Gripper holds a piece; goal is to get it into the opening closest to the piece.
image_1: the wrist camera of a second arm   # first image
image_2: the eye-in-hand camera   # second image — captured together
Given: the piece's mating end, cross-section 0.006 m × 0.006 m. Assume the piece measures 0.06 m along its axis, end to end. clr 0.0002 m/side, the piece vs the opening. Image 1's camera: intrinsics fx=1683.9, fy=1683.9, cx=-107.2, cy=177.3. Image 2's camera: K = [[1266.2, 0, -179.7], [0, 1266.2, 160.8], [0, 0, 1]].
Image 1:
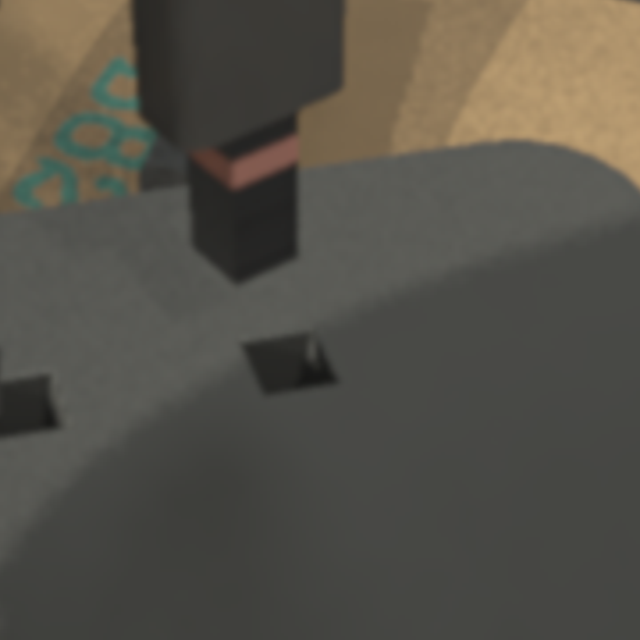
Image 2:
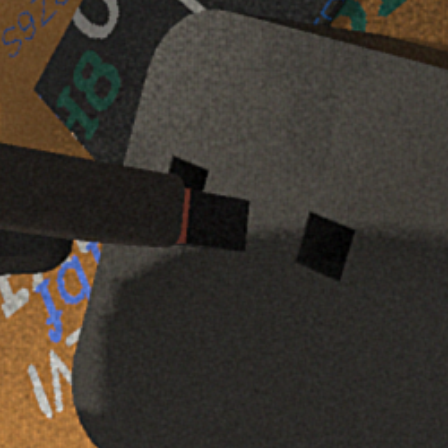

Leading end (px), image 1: (244, 254)
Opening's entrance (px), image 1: (288, 361)
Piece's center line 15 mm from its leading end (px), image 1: (240, 97)
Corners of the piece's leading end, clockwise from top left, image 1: (191, 249), (253, 221), (299, 259), (235, 288)
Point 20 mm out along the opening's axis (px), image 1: (313, 178)
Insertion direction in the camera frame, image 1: [0.06, 0.76, 0.64]
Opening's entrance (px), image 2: (324, 246)
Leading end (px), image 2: (228, 225)
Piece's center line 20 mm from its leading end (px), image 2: (99, 204)
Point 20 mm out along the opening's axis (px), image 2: (210, 245)
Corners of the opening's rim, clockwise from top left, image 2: (310, 212), (354, 230), (338, 281), (295, 261)
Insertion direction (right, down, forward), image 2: [0.84, 0.04, 0.54]
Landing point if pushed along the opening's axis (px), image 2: (295, 226)
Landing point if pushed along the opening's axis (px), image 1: (233, 362)
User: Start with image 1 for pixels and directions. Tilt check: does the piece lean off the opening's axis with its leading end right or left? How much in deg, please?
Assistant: 5.8° right
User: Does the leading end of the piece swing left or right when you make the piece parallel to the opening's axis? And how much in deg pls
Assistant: 5.8° left
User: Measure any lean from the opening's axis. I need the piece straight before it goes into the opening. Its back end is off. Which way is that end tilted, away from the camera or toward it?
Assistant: Away from the camera.
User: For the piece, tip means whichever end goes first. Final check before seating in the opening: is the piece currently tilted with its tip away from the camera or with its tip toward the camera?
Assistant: It is tilted with its tip 2.7° toward the camera.
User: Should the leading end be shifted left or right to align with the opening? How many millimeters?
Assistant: 4 mm right
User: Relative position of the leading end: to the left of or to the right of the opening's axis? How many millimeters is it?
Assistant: 4 mm left
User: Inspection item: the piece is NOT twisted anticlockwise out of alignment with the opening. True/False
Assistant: False
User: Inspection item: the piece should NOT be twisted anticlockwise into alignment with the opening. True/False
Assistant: True
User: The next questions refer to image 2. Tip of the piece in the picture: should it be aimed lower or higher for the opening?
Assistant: higher
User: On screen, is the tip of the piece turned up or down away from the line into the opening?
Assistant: down
